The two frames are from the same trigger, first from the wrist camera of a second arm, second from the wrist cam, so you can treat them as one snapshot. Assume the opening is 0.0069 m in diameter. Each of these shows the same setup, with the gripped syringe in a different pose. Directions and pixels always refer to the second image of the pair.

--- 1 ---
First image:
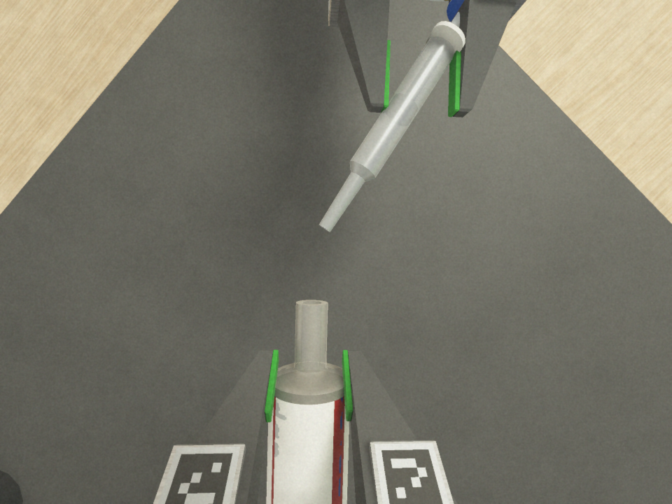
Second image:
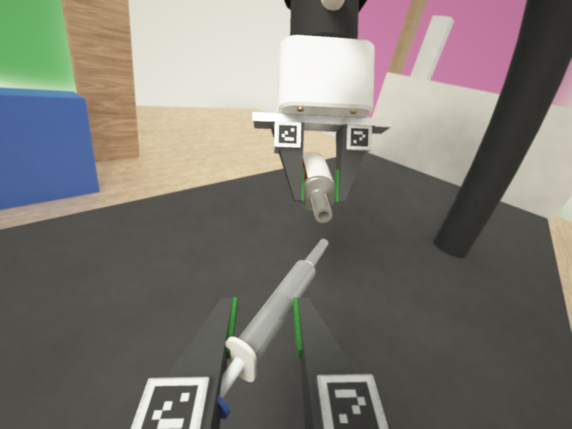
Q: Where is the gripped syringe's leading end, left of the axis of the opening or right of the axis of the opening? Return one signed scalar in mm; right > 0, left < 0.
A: -4
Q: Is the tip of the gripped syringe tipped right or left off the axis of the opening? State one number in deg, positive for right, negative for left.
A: 29
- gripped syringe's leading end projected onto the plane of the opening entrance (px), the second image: (317, 216)
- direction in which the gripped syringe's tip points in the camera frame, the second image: [0.48, -0.45, 0.75]
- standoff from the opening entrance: 27 mm

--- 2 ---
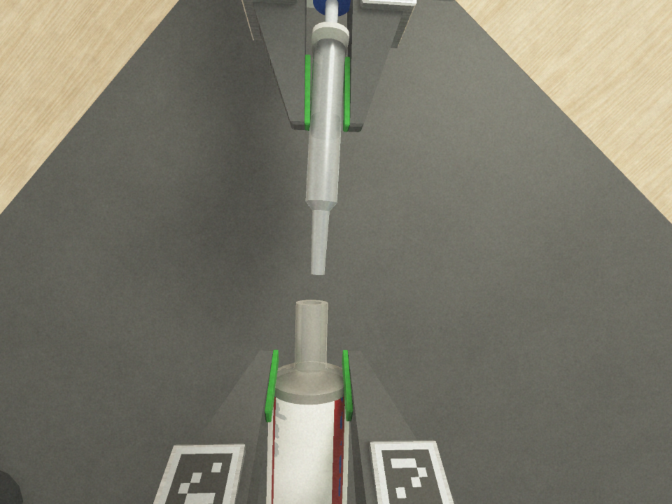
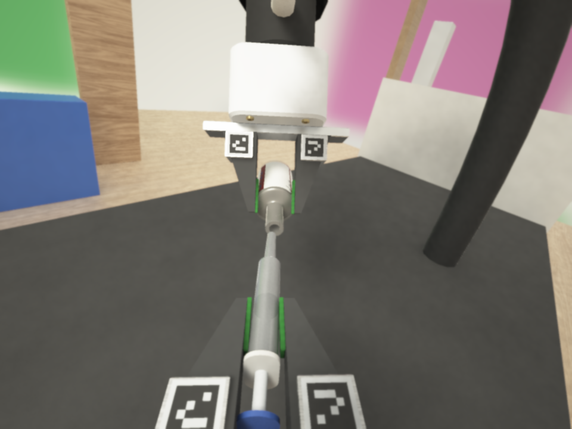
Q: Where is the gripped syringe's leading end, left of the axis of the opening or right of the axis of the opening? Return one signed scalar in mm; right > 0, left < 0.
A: -2
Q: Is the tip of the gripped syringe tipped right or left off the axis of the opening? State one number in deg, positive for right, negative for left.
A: 2
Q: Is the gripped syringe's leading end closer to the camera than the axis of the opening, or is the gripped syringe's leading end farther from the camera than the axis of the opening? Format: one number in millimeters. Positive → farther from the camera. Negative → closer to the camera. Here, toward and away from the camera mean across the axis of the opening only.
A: -3
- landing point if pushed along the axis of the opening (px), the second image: (271, 224)
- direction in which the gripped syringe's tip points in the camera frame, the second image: [0.00, -0.53, 0.85]
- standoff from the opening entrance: 10 mm

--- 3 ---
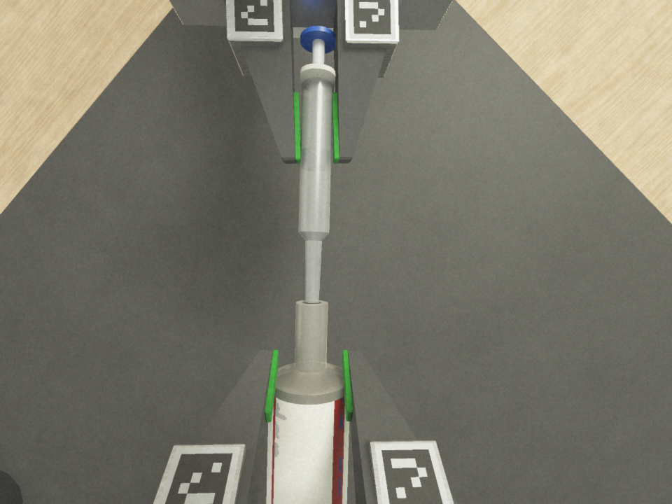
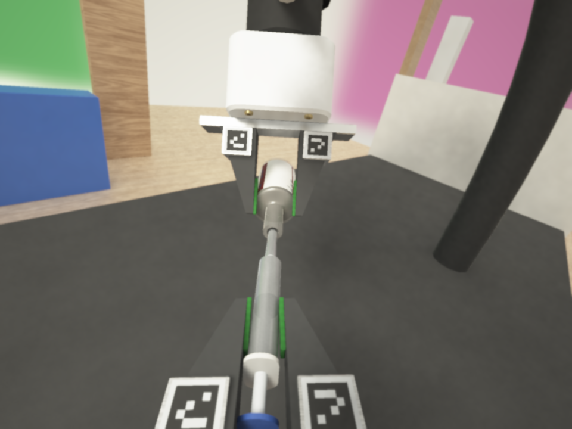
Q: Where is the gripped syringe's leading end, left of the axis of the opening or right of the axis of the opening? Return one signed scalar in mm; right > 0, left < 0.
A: 0
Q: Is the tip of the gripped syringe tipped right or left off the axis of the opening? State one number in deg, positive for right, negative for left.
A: 0
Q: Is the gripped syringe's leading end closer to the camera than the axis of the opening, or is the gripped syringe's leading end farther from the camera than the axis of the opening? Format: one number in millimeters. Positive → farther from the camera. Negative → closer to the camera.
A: 0
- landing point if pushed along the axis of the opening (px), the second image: (272, 232)
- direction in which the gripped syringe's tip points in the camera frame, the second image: [0.01, -0.56, 0.83]
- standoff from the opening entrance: 0 mm

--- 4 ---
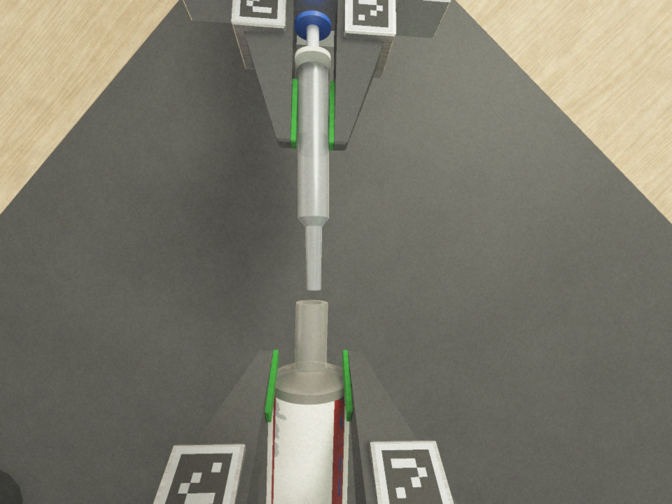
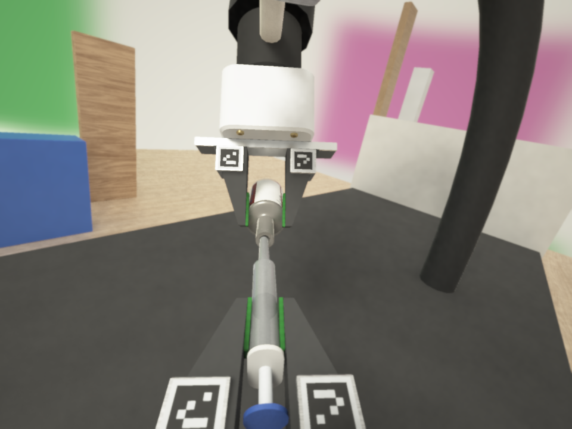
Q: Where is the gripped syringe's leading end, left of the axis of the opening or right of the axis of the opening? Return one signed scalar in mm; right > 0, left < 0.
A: -1
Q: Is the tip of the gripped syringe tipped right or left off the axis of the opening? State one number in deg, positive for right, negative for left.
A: -2
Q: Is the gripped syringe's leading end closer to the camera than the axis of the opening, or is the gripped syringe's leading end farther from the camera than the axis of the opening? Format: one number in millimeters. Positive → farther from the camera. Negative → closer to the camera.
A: -3
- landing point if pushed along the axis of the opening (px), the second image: (264, 235)
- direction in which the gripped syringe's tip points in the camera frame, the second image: [-0.08, -0.47, 0.88]
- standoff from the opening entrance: 5 mm
